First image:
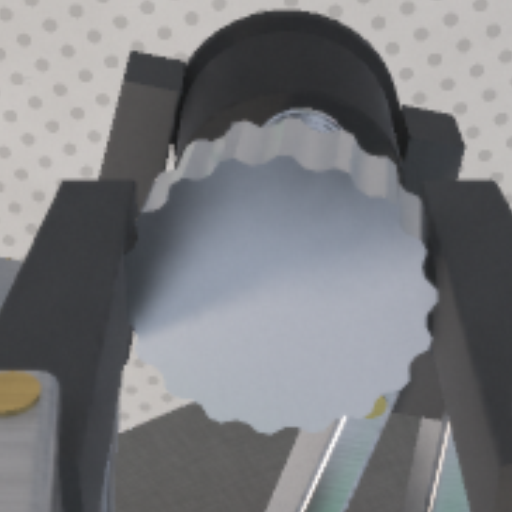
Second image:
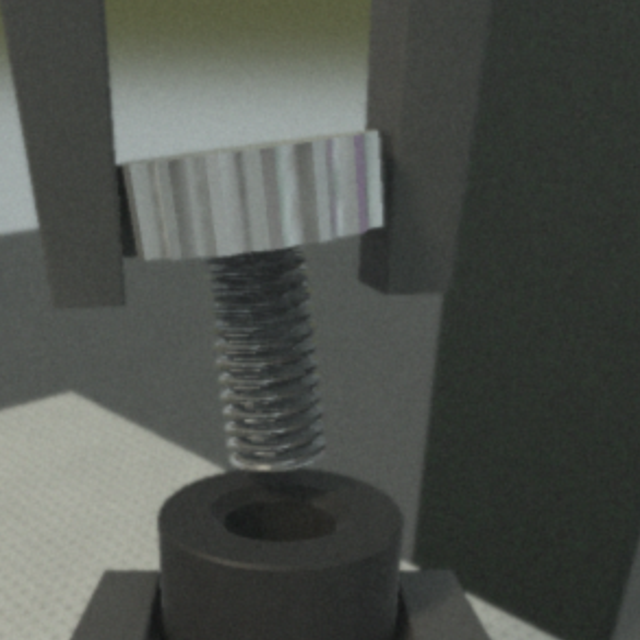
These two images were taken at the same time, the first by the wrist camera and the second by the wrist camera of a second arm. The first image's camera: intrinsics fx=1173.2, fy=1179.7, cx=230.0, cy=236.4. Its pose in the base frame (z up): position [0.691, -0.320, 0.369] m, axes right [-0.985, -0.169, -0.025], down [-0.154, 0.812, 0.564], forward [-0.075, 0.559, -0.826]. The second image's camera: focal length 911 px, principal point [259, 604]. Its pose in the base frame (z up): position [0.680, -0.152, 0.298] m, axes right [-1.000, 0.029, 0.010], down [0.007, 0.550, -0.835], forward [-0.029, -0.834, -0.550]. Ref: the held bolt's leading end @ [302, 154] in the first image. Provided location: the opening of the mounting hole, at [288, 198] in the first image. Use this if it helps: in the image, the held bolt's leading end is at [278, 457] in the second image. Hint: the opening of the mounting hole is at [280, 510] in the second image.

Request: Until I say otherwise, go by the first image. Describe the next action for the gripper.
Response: Swing the held bolt's rear end 6 degrees to the right and 4 degrees away from the viewer, pivoting on its leading end. Shift the held bolt 2 mm to the left and 8 mm away from the viewer. Then slide it straight in.
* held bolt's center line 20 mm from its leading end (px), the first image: [287, 234]
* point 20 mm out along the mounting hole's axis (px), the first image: [292, 290]
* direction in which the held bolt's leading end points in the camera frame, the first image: [0.13, -0.46, 0.88]
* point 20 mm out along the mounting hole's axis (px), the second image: [283, 334]
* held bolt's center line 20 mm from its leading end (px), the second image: [259, 284]
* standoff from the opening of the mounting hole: 4 mm
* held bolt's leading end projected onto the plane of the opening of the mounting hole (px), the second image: [278, 484]
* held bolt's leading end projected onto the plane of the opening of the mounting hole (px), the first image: [301, 141]
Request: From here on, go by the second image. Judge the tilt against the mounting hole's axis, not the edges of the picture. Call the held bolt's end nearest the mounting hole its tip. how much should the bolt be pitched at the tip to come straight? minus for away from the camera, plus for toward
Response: -2°
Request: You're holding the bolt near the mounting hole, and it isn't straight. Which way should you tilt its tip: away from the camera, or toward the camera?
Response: away
